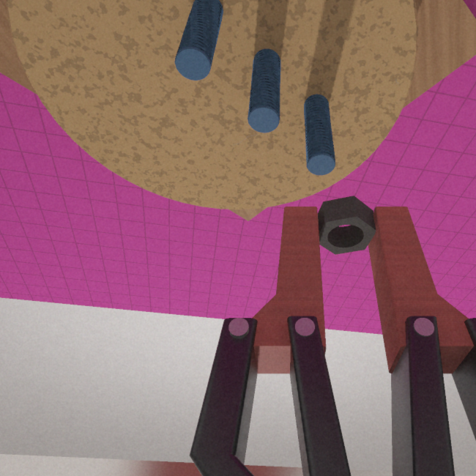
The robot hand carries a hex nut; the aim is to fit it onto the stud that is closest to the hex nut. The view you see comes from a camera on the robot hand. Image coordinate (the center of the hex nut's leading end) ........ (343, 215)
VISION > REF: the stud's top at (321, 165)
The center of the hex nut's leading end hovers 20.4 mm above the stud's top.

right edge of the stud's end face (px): (335, 163)
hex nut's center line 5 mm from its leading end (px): (344, 227)
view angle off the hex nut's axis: 48°
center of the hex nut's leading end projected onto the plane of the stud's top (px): (337, 170)
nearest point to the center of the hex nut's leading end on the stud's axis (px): (324, 210)
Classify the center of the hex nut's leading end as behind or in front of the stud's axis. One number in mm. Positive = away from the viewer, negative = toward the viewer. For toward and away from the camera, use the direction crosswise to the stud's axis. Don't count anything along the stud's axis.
3.2
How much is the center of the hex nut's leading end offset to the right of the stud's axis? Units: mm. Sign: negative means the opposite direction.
5.4
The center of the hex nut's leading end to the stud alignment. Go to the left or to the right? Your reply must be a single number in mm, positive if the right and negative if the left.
-5.4
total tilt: 0°
